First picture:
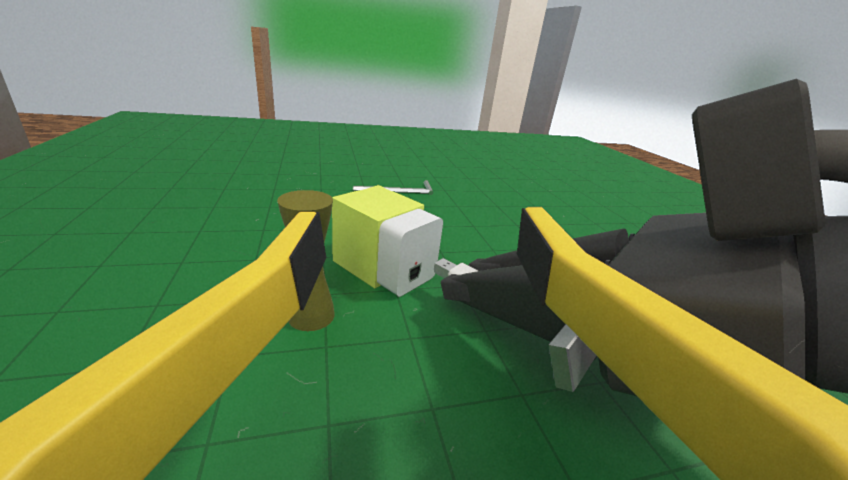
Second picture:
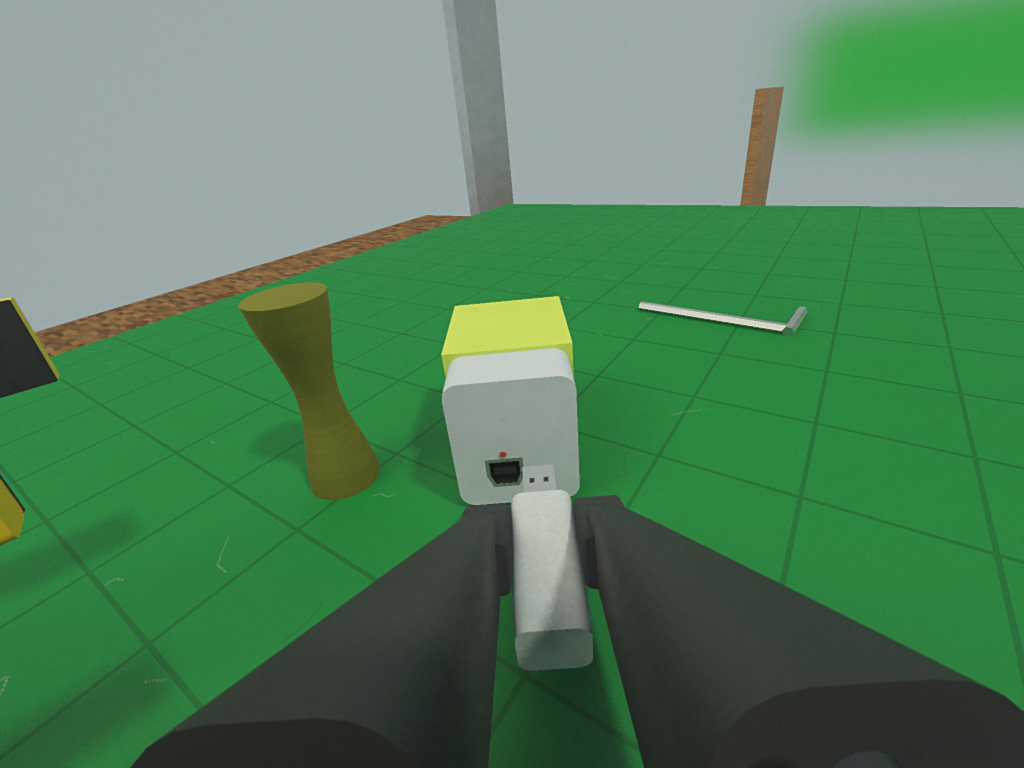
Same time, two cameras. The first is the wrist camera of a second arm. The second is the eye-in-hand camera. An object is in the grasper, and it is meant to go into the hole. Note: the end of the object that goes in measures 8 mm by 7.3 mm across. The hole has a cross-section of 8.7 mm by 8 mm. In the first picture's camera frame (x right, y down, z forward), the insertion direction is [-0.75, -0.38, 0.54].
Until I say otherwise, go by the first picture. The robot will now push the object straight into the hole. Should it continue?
No. Move the object 10 mm toward the bottom of the picture and 4 mm to the near side. Then slide it straight in.
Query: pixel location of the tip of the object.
x=437, y=265
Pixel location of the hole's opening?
x=414, y=272
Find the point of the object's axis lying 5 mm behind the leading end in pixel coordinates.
x=444, y=269
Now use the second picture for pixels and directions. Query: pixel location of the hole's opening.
x=505, y=472
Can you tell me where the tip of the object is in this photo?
x=538, y=475
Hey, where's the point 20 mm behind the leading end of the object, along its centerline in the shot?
x=543, y=534
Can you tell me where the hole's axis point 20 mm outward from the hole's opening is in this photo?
x=505, y=525
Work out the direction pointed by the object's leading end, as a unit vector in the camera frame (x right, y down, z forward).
[-0.01, -0.49, 0.87]
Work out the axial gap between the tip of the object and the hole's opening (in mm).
9
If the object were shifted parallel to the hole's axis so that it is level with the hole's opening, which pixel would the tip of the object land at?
x=536, y=455
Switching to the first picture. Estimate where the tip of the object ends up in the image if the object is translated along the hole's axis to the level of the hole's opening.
x=426, y=259
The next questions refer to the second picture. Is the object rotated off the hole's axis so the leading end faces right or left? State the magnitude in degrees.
0 degrees
